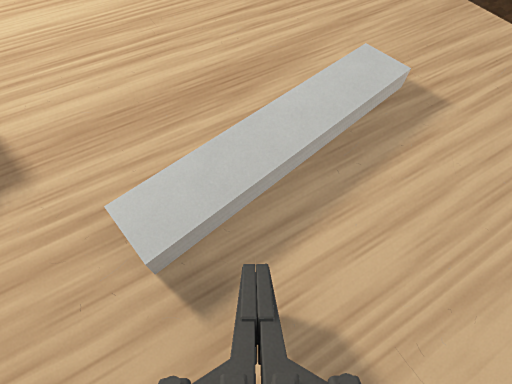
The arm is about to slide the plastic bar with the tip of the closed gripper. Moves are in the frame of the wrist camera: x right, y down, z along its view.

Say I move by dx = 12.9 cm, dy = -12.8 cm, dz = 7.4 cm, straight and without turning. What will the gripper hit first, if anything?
Nothing
